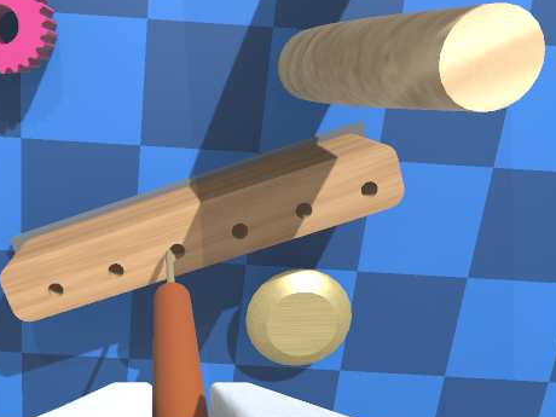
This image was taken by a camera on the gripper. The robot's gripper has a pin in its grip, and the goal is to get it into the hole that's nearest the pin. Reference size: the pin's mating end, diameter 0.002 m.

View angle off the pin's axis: 18 deg
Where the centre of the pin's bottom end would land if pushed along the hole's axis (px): (168, 247)
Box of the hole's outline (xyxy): [169, 243, 185, 259]
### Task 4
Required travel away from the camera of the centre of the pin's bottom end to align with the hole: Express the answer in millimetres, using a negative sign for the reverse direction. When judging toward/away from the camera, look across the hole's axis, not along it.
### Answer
+1.4
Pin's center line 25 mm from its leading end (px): (170, 280)
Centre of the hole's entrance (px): (177, 251)
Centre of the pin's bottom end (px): (168, 249)
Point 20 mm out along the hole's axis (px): (180, 275)
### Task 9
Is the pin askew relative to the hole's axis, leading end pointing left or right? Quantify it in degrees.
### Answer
0 deg
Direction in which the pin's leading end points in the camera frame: [0.00, -0.27, 0.96]
